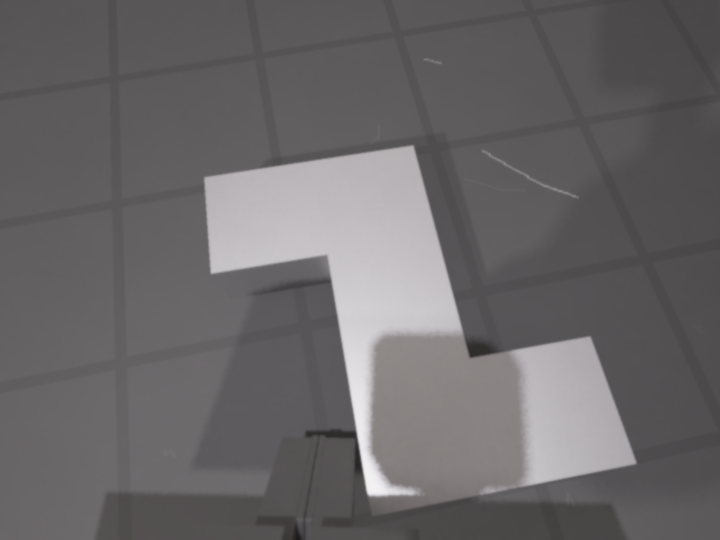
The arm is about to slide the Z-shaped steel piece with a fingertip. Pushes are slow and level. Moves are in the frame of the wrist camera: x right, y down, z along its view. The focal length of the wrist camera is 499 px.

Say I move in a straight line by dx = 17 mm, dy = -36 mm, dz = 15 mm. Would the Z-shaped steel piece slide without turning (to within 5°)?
No

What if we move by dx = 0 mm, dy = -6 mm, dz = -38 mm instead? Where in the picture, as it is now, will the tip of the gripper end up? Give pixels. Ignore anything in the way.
[299, 538]

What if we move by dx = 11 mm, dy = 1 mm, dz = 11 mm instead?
[367, 458]
